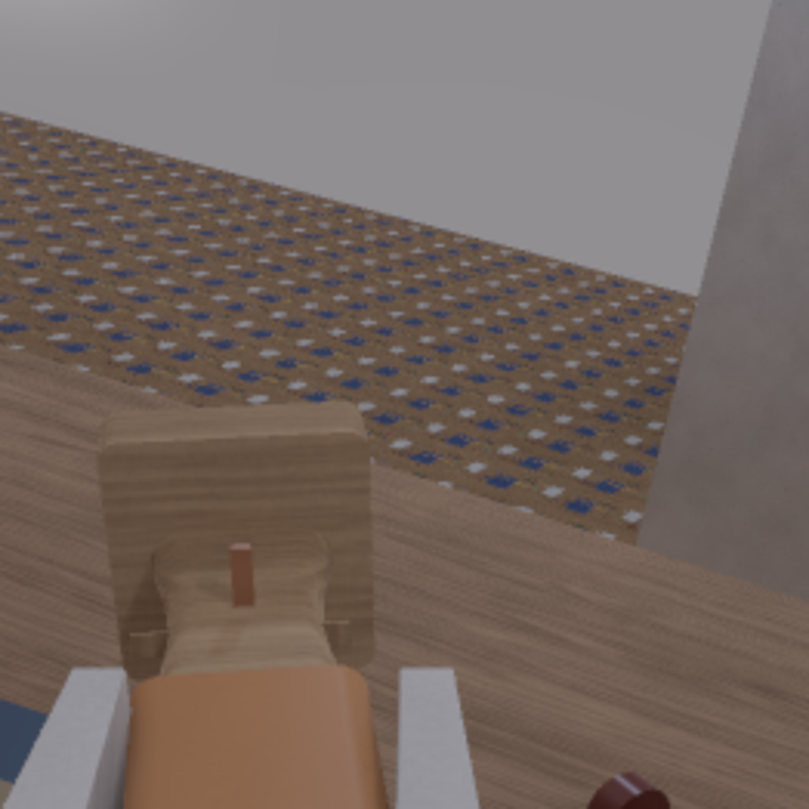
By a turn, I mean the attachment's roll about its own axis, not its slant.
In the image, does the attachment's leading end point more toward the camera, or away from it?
away
